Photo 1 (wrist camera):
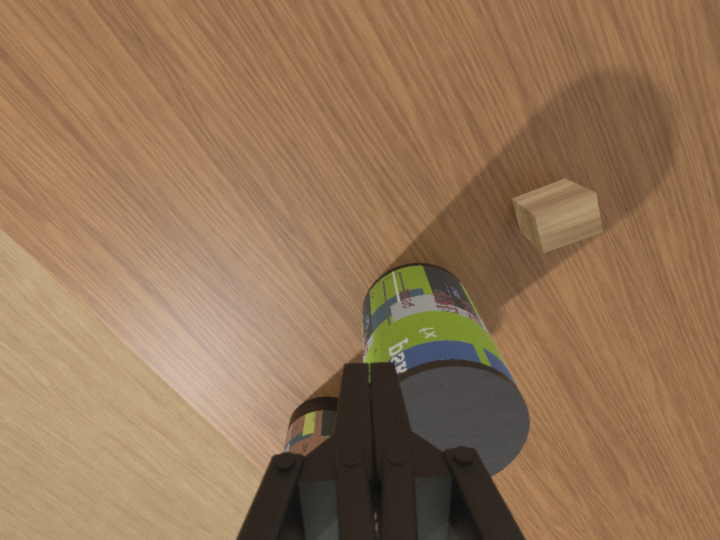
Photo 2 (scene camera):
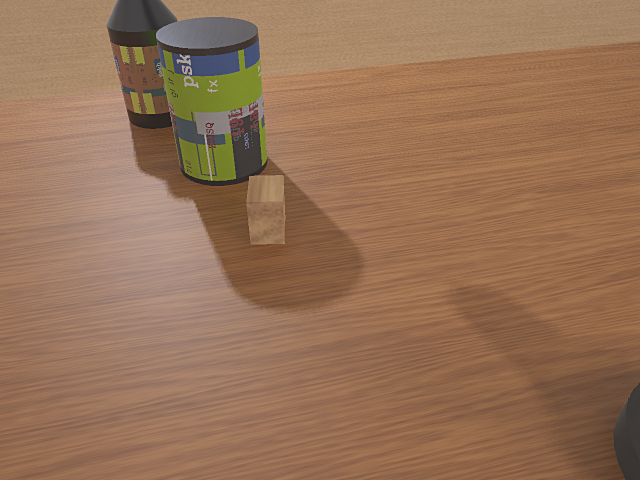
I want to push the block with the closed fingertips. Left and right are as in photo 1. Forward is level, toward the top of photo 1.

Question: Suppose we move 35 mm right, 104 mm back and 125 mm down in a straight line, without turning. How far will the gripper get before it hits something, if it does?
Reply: About 46 mm
